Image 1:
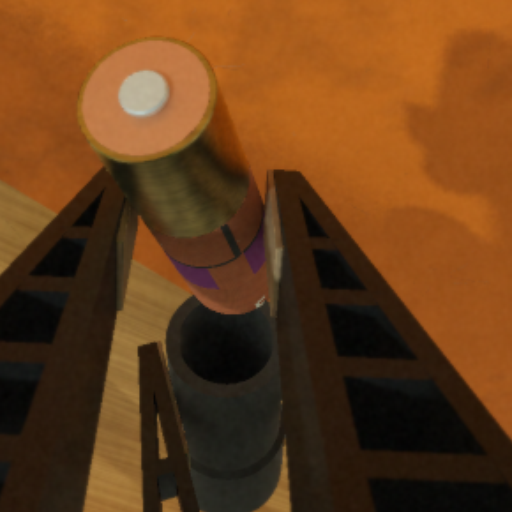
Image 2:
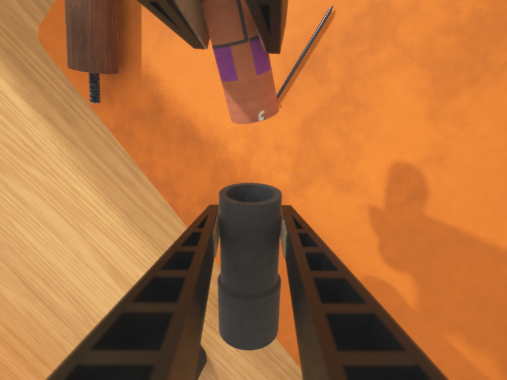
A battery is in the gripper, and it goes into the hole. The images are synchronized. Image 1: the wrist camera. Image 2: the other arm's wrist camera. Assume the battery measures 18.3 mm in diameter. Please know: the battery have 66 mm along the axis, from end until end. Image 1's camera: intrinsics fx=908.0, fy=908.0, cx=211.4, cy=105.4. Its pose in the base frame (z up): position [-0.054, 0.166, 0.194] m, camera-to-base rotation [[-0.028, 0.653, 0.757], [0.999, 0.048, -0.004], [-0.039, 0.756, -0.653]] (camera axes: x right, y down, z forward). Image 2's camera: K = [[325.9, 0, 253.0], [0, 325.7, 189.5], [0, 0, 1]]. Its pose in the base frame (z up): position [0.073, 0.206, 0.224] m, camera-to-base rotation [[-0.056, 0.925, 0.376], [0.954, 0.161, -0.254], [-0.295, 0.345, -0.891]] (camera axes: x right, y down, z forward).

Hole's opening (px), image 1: [226, 339]
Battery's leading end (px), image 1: [235, 266]
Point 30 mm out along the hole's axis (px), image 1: [225, 263]
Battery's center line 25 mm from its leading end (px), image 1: [208, 216]
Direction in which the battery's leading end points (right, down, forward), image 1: [0.19, 0.48, 0.86]
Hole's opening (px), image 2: [250, 192]
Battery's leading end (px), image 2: [255, 115]
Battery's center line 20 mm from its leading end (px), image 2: [242, 59]
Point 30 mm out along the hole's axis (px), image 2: [251, 119]
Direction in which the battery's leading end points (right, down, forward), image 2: [0.21, 0.85, 0.49]
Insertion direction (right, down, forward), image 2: [-0.02, 0.94, 0.35]
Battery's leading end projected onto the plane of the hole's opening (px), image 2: [253, 194]
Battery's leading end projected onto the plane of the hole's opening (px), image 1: [235, 347]
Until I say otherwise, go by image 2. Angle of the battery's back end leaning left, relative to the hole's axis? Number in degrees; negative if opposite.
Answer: 13.0
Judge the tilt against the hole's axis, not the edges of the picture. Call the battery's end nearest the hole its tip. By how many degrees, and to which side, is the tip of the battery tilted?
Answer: 13.0° to the right
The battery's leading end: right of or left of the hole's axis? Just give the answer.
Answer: Right
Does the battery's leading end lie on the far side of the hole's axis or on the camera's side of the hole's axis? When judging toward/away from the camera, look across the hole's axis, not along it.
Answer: Camera's side
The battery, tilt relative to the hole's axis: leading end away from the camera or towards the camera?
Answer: Away
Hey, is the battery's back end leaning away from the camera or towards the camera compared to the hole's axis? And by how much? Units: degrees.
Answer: 9.5° towards
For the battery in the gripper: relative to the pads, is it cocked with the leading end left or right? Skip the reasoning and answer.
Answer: Right
